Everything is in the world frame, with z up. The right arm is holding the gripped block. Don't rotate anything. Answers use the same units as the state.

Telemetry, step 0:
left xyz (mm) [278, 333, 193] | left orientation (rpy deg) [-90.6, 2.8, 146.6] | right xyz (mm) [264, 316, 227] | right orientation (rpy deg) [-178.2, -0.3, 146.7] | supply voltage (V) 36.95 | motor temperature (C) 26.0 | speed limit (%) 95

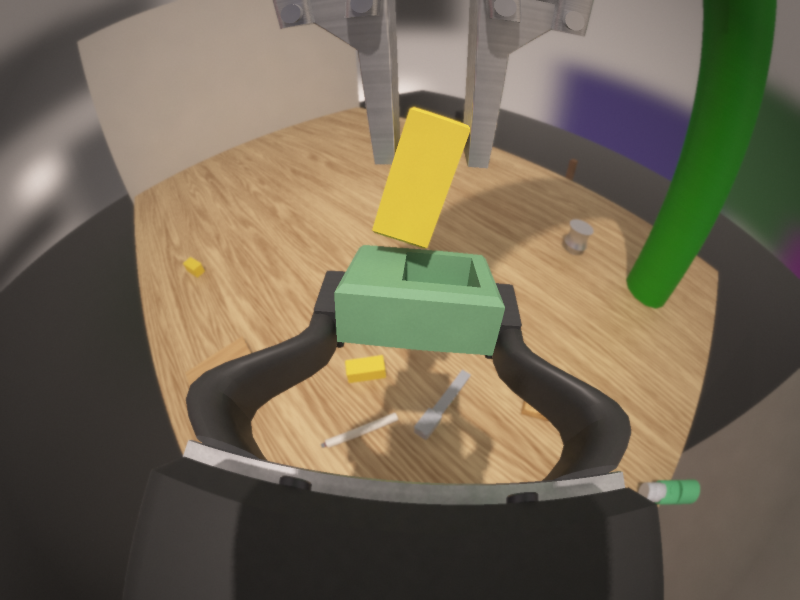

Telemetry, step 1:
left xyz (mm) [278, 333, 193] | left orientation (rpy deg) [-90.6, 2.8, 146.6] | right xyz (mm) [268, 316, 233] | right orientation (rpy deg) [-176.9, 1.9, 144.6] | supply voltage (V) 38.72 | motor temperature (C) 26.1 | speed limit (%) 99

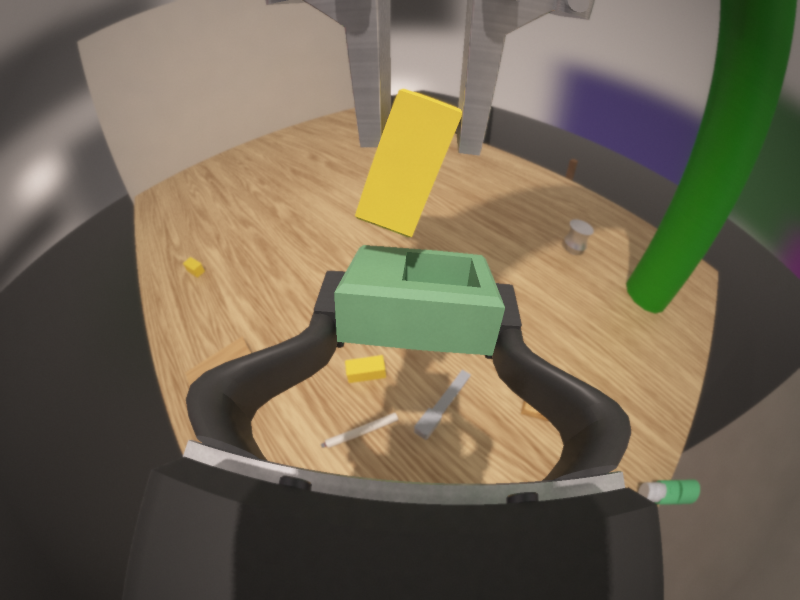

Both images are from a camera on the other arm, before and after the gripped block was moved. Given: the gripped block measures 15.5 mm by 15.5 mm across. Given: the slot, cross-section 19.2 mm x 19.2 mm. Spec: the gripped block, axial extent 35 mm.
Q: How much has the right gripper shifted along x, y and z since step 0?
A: [4, 0, 6]
